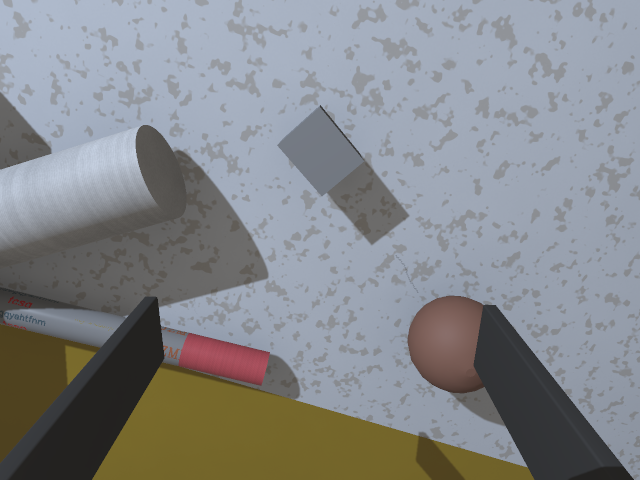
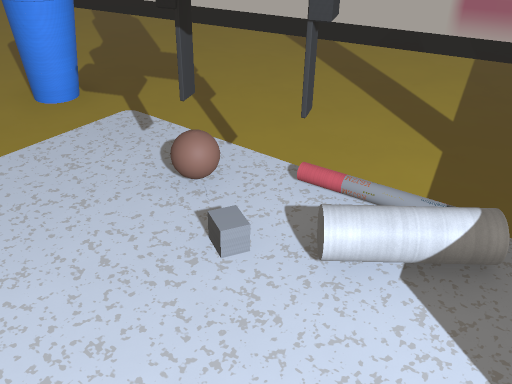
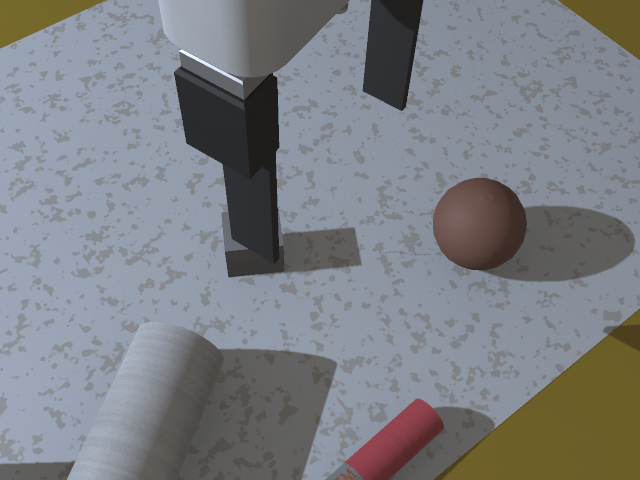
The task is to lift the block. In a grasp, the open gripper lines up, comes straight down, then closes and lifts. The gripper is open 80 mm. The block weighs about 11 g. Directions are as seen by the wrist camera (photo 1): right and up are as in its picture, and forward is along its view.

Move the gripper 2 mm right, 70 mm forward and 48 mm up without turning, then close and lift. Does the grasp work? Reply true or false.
false

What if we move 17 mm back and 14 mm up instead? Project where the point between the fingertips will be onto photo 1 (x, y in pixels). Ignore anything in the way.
(319, 281)

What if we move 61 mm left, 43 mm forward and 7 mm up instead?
(149, 285)

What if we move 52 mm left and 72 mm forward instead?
(197, 294)

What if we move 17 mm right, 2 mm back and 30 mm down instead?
(387, 453)

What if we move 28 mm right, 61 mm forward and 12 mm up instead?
(389, 268)

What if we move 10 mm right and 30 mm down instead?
(357, 448)

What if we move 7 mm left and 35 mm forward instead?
(298, 308)
